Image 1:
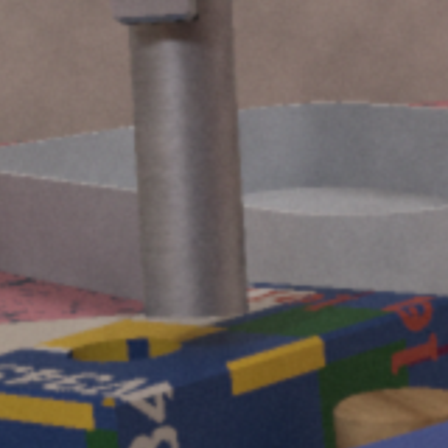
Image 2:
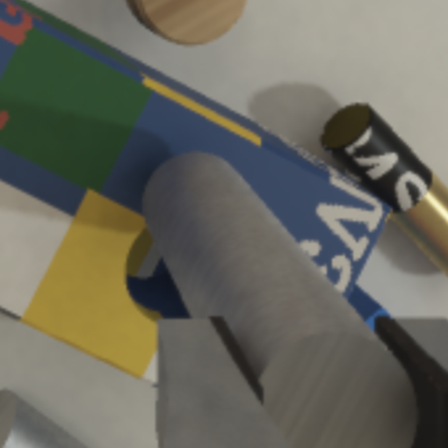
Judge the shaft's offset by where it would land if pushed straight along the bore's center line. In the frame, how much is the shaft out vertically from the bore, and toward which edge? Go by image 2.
15 mm, toward the top edge
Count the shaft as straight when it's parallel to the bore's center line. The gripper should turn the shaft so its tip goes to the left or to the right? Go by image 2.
So the tip goes to the left.
